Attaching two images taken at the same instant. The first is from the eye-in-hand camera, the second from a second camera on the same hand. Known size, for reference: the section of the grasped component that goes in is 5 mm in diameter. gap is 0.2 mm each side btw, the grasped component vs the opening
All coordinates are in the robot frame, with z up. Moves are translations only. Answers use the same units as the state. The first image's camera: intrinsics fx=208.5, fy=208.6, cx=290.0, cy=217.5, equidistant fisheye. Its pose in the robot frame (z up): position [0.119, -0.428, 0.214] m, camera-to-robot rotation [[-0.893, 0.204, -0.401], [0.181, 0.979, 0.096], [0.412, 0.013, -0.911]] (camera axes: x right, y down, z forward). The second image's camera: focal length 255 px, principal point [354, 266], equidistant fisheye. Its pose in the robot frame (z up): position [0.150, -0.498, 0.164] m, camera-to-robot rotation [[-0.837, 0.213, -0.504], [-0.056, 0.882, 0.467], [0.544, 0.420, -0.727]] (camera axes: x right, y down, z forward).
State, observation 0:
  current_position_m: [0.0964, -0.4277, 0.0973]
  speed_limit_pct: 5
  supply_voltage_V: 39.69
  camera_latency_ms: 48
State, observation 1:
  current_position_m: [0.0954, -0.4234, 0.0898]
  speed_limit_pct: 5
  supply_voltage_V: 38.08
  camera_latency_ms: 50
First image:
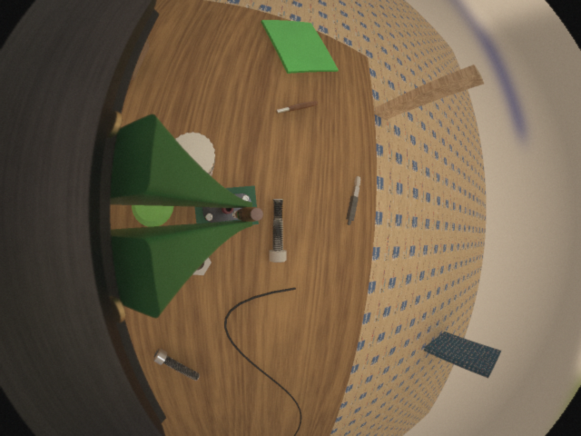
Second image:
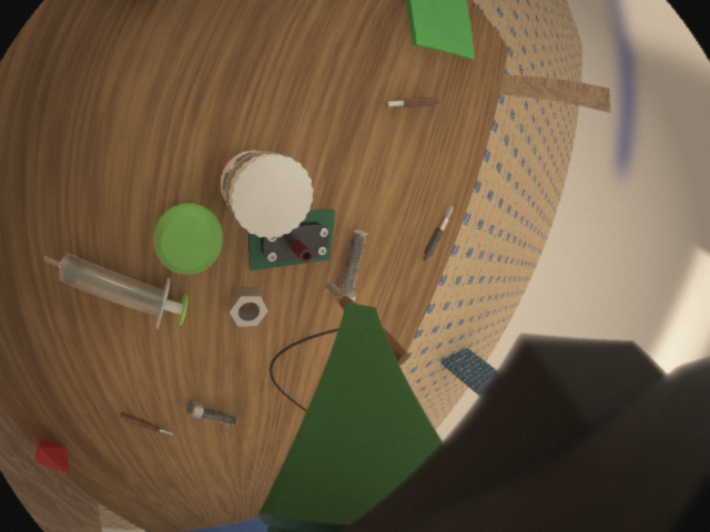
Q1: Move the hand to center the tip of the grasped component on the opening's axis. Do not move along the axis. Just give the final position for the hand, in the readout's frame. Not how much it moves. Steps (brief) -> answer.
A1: Now at [0.0954, -0.4234, 0.0898]
Move by [0.0004, -0.0054, 0.0000]
x: 0.0954 + 0.0004 = 0.0958
y: -0.4234 - 0.0054 = -0.4288
z: 0.0898 + 0.0000 = 0.0898
=> [0.0958, -0.4288, 0.0898]
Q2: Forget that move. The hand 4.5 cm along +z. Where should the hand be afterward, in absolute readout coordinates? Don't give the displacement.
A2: [0.0954, -0.4234, 0.1348]
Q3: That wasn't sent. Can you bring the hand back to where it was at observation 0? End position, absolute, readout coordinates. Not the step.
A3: [0.0964, -0.4277, 0.0973]
